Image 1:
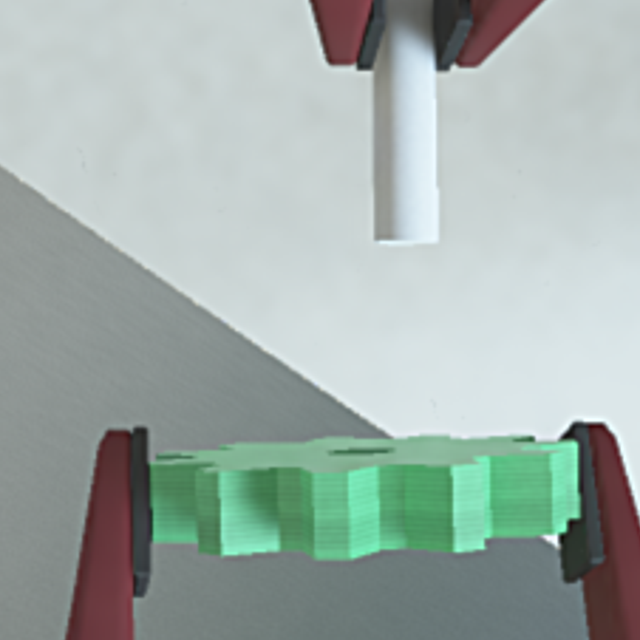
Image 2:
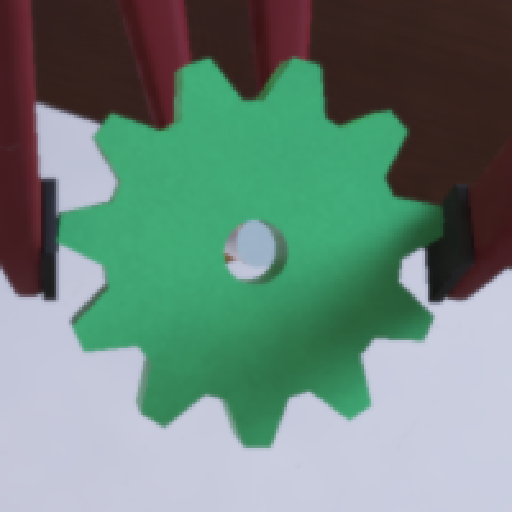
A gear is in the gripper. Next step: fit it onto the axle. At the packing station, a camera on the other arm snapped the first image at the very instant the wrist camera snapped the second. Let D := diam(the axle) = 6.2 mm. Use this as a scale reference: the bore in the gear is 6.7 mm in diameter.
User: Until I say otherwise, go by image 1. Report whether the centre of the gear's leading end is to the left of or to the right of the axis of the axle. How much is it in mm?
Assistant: 4.3 mm left
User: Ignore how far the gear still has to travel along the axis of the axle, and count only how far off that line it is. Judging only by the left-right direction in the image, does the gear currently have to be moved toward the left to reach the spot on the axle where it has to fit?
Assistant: No
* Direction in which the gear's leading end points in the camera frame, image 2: [-0.02, -0.08, 1.00]
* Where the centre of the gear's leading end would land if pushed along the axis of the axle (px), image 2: (225, 240)
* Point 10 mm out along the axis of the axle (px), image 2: (272, 246)
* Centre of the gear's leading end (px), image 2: (245, 248)
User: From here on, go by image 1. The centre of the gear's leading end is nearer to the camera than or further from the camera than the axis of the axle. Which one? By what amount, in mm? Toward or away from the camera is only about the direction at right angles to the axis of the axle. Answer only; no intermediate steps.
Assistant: 1.1 mm nearer
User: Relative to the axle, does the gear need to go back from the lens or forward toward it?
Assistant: Back from the lens, 1.1 mm.
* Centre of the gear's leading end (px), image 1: (361, 451)
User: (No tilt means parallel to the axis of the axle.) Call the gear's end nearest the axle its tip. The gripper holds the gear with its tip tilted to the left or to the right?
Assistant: The tip is tilted to the left.
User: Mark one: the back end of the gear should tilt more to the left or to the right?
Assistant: left
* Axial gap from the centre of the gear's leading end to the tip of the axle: 20.1 mm
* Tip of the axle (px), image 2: (261, 243)
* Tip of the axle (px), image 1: (405, 242)
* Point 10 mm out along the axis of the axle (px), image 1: (405, 345)
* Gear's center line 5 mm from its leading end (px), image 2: (252, 251)
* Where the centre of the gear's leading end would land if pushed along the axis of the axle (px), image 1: (360, 242)
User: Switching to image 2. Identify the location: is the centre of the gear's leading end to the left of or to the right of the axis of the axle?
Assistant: Left
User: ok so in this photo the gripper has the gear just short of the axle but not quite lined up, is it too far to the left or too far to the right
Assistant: too far to the left
